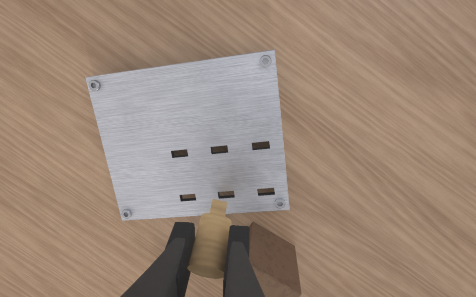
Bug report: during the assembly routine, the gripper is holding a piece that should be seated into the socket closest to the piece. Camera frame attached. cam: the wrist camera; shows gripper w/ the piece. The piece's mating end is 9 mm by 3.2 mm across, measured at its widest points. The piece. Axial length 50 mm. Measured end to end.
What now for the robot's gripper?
Swing the piece's tail end 6.7 deg to the left and 9.6 deg toward the viewer, pivoting on its tip. Roll it 22.4 deg anticlockwise, as seen from its tail end. Move the piece 2.1 mm to the right and 3.7 mm toward the viewer. Then push it straight in.

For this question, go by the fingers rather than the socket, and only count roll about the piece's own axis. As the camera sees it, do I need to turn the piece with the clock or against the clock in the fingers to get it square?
against

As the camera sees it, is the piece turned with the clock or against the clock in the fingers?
with

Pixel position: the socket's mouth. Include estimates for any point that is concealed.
x=226, y=194

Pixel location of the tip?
x=219, y=202

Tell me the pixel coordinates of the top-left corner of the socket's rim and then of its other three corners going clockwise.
x=217, y=192, x=233, y=190, x=234, y=197, x=218, y=198

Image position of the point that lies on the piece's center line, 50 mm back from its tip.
x=206, y=271

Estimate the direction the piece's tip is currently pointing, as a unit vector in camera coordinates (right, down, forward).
[0.06, -0.44, 0.89]

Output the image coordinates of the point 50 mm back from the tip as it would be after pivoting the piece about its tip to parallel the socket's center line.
x=199, y=253

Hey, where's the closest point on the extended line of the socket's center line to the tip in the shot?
x=224, y=198

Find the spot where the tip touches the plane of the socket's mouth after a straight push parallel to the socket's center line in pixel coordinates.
x=221, y=198
